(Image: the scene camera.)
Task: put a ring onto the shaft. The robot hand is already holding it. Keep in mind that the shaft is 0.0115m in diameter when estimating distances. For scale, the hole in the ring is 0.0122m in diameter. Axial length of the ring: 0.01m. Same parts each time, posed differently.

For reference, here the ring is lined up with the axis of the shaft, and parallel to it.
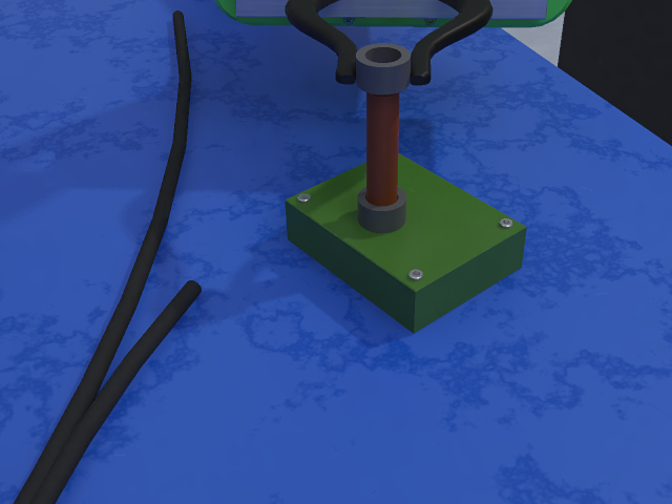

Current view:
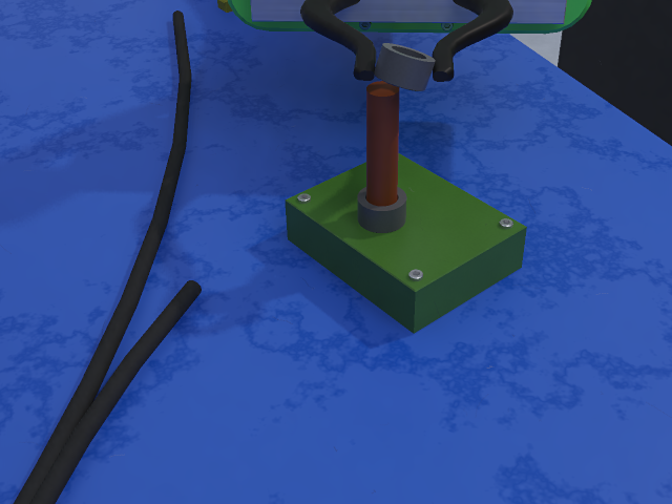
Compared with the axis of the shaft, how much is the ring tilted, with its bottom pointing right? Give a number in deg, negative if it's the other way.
-17
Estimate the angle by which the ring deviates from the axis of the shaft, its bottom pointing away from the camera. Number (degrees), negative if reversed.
-15
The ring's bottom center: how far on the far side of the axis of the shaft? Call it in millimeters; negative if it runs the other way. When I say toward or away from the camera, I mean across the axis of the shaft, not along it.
-3.8
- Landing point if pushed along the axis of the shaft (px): (399, 94)
